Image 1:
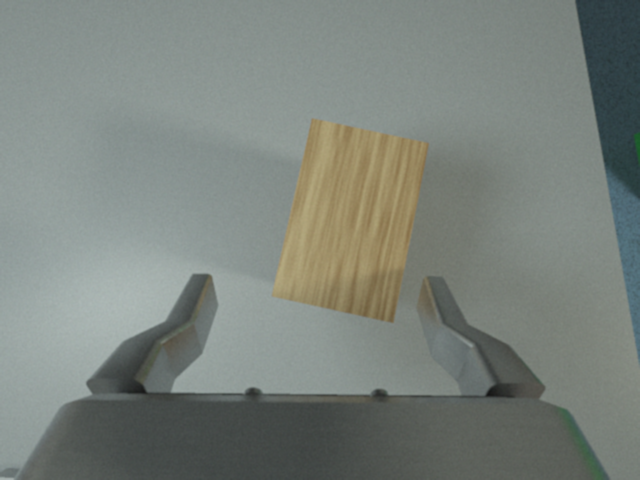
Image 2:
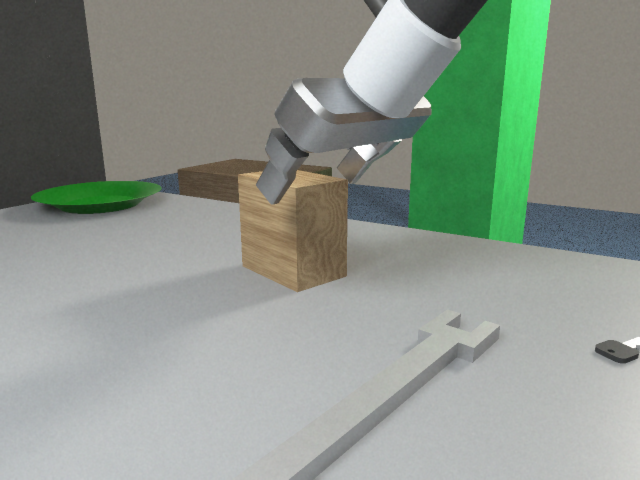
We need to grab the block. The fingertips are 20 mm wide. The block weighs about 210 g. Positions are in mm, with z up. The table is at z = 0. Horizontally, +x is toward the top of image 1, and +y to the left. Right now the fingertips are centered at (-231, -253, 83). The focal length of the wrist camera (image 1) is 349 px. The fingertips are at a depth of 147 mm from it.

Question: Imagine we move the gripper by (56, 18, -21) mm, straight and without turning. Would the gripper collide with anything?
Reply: Yes

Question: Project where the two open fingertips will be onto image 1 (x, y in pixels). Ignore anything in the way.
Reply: (195, 173) and (369, 176)

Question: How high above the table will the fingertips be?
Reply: 61 mm
